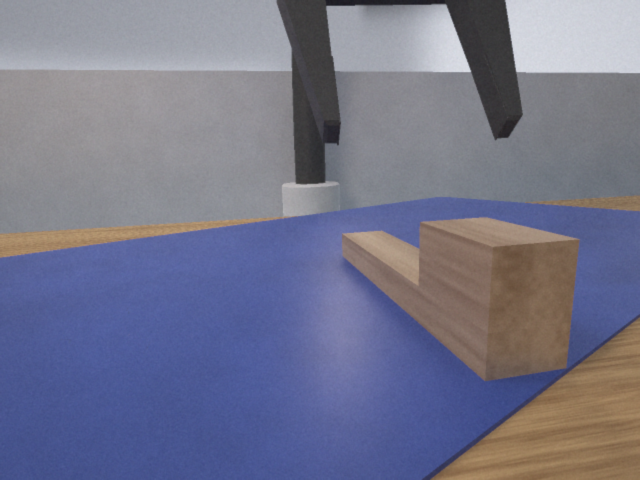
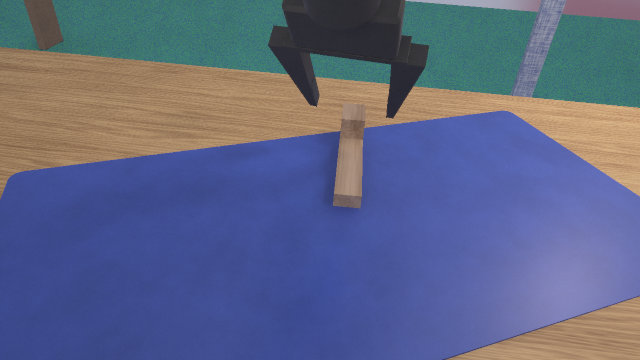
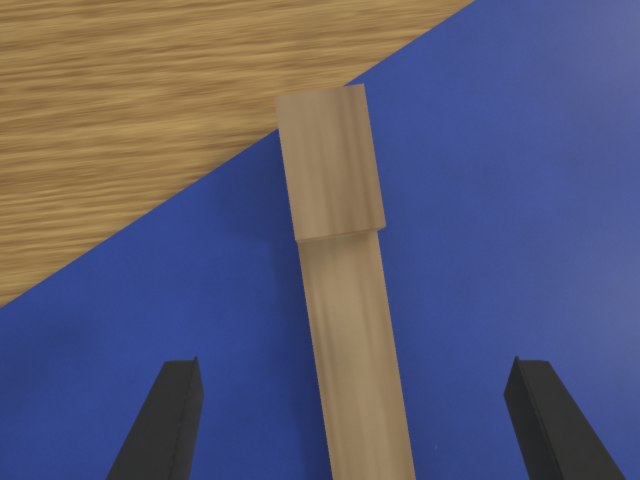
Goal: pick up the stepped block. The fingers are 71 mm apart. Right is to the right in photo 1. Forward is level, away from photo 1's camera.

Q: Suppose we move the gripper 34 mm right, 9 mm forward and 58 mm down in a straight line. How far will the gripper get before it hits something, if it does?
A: About 62 mm
